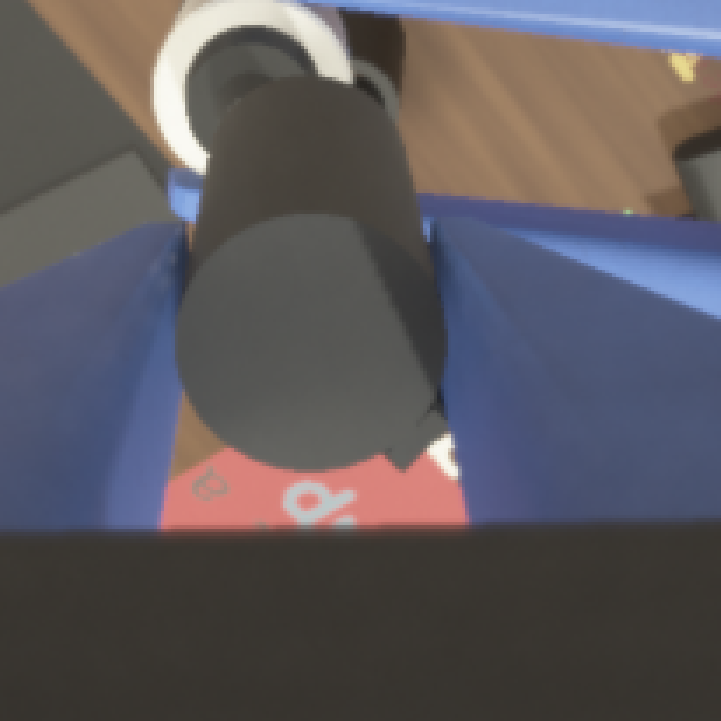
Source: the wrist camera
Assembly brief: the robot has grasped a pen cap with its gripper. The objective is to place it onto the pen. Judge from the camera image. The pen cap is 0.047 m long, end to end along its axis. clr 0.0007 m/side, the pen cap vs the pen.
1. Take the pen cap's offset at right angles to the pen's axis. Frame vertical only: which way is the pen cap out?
Toward the bottom

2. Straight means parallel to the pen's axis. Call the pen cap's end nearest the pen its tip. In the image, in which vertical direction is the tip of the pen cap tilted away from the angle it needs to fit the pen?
Up

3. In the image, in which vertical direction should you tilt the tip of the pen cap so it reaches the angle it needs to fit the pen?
Down

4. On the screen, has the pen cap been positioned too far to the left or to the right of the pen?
It has been positioned too far to the right.
